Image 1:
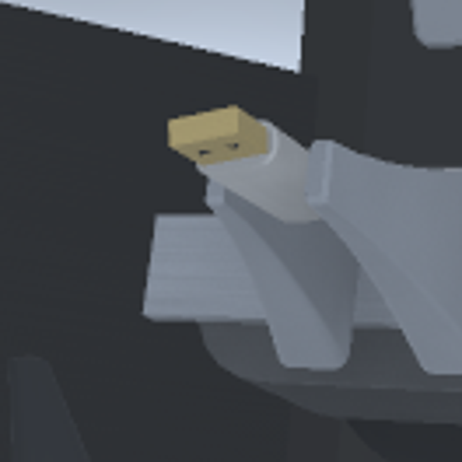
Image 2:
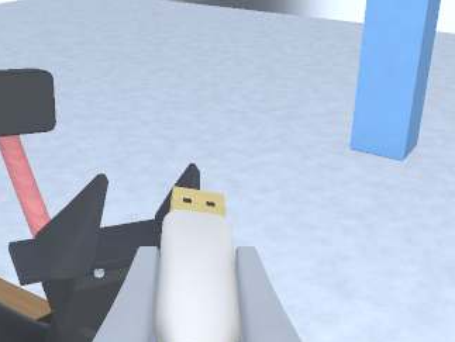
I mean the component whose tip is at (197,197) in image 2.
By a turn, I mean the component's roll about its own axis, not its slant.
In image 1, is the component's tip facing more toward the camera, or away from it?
toward

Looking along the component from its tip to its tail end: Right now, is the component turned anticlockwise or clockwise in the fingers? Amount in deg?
anticlockwise, 10°

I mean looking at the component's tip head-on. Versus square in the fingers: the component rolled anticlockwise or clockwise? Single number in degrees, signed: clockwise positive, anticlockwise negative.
-10

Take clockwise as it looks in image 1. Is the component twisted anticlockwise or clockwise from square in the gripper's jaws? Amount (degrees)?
anticlockwise, 10°

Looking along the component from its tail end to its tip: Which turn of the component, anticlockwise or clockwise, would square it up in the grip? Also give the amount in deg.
anticlockwise, 10°
